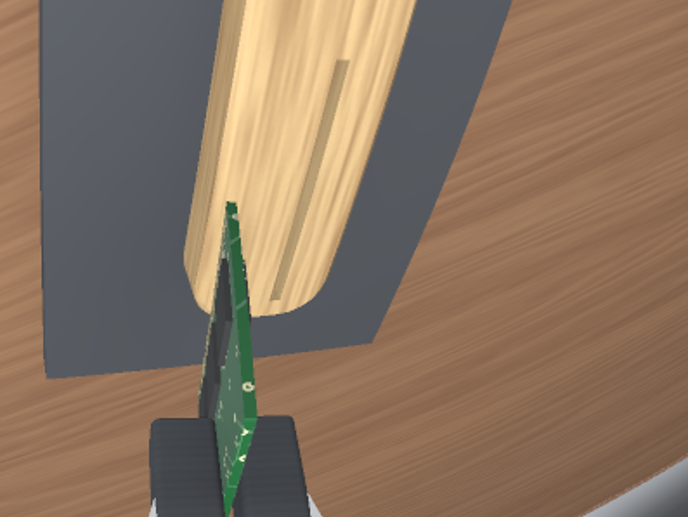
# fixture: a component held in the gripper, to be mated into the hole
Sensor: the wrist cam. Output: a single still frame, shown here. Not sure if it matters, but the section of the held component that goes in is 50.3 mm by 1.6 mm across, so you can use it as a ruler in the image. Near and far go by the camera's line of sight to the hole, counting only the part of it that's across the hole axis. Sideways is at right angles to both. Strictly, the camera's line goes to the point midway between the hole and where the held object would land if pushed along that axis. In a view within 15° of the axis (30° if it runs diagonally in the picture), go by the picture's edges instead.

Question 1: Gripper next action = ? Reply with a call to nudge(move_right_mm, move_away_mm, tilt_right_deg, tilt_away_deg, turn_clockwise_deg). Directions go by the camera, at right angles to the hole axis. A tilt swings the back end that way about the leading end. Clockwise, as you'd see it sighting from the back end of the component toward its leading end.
nudge(22.3, -15.6, 11, 7, 3)
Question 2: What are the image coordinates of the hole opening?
(306, 195)
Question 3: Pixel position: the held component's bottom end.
(215, 311)
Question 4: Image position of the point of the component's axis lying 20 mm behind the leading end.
(219, 401)
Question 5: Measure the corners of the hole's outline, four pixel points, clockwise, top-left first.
(336, 59), (349, 60), (279, 299), (269, 300)
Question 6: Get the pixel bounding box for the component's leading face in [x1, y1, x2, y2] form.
[198, 203, 236, 393]
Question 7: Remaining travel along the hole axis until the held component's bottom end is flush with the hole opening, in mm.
2.4 mm
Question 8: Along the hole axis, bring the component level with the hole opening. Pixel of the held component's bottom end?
(212, 301)
